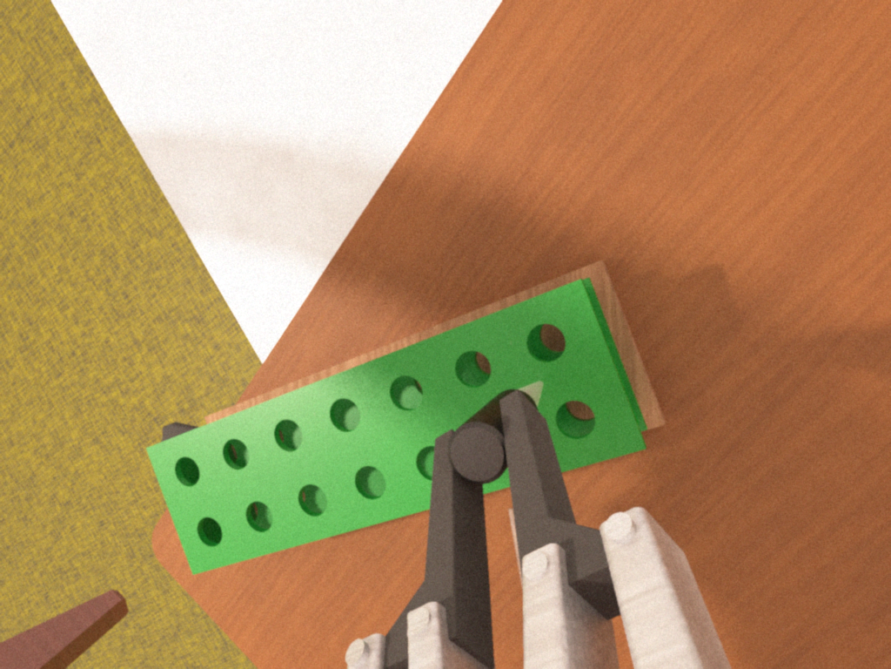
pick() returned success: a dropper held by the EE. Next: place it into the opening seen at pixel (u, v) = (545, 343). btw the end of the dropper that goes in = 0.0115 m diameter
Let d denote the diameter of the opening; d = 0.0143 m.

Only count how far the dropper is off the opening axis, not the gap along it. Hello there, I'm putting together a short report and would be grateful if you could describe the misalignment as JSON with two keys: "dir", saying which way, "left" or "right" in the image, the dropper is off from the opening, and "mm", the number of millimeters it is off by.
{"dir": "left", "mm": 0.6}
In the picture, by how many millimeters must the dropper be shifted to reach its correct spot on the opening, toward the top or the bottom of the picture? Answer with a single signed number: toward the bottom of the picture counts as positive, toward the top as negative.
-14.0 mm
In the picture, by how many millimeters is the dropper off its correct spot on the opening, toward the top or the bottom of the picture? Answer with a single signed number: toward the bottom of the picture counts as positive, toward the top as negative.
+14.0 mm
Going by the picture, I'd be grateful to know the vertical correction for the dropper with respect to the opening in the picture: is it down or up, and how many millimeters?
Up, 14.0 mm
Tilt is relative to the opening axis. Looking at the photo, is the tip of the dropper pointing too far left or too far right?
It's pointing too far left.
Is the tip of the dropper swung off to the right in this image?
No.
